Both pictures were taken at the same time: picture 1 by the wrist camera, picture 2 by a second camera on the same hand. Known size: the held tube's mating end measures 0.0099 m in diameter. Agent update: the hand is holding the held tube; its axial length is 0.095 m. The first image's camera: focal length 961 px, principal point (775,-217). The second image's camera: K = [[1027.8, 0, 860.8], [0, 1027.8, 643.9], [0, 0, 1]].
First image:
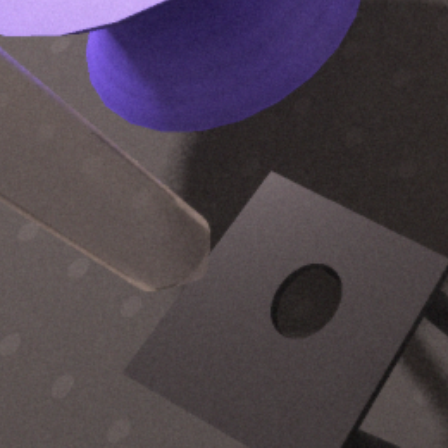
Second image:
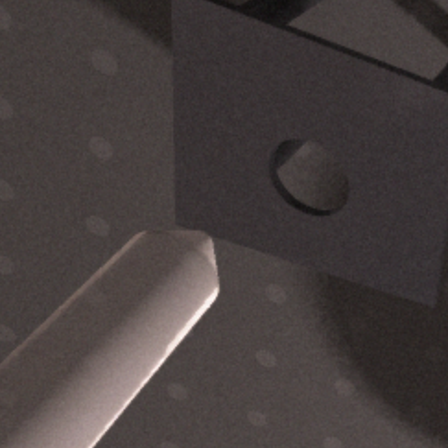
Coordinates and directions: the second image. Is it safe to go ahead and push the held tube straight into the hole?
No. Tilt the held tube's back end 2° toward the top of the picture, pivoting on its leading end. Move the held tube 4.5 mm toward the bottom of the picture. Then push it straight in.
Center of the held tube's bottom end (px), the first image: (197,270)
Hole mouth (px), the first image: (306,300)
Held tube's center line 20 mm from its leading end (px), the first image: (128,220)
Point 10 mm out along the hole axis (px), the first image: (284,285)
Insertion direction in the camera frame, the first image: [-0.01, 0.65, 0.76]
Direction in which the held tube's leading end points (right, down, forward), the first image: [-0.02, 0.68, 0.73]
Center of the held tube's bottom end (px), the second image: (201,240)
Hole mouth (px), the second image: (309,178)
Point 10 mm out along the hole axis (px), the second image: (287,200)
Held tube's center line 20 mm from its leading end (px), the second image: (132,314)
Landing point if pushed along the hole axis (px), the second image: (298,148)
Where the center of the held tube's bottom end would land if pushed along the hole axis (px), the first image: (298,329)
